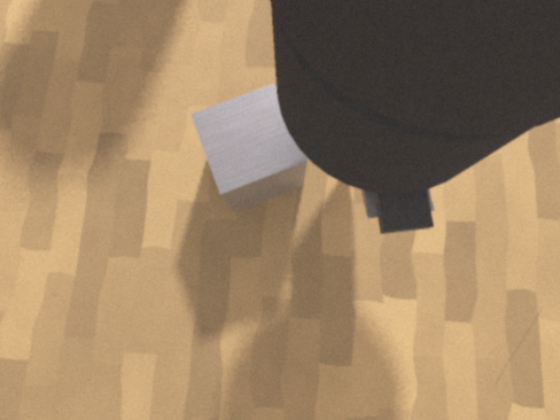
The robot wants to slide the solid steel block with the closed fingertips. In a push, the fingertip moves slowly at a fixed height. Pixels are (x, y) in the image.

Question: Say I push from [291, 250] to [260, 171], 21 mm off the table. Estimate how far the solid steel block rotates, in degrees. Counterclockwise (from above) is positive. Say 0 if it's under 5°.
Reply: 0
